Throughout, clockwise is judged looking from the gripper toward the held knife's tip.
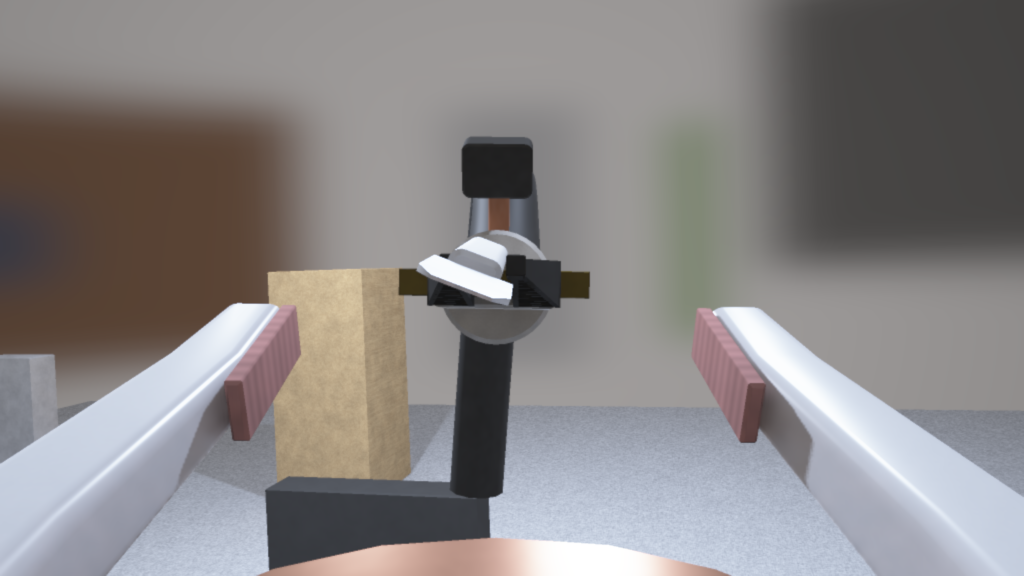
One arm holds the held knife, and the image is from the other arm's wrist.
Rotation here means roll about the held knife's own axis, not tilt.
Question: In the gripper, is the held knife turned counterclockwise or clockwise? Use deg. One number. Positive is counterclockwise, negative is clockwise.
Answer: 20
